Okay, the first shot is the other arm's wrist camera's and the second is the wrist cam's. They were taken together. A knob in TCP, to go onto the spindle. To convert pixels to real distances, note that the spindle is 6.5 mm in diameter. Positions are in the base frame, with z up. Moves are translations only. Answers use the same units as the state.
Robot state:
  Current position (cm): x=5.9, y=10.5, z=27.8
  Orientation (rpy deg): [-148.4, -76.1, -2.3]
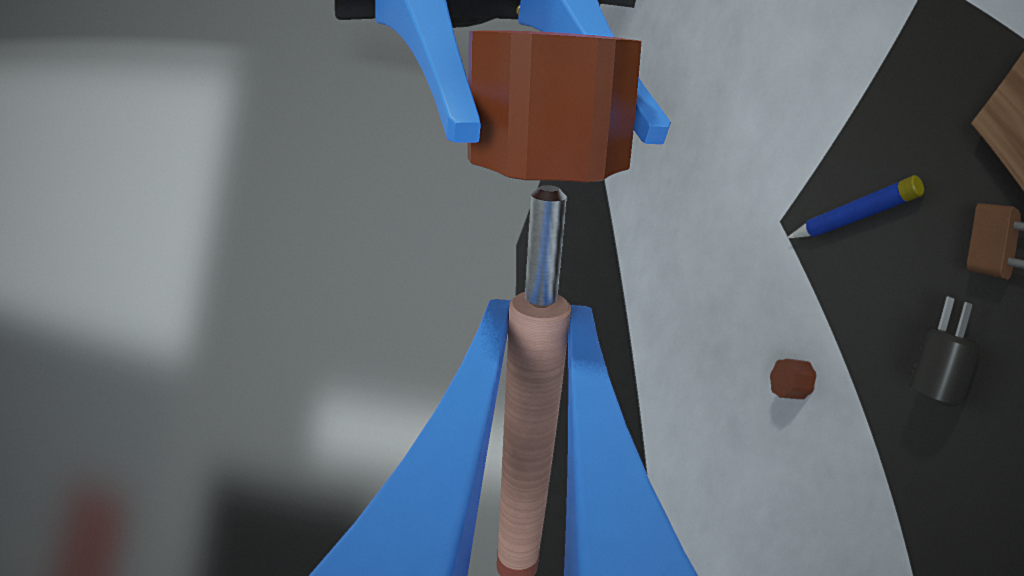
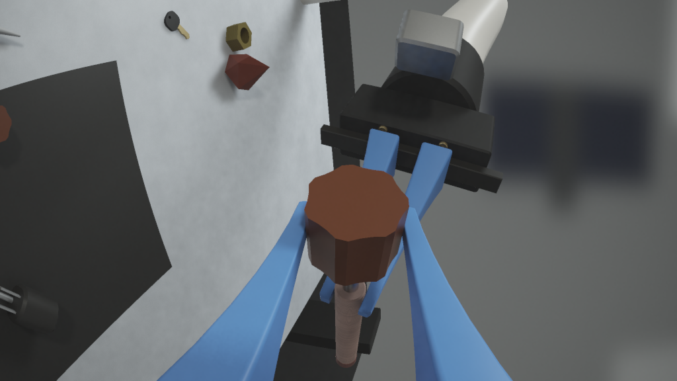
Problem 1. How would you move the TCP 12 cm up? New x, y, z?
x=5.9, y=10.5, z=39.8
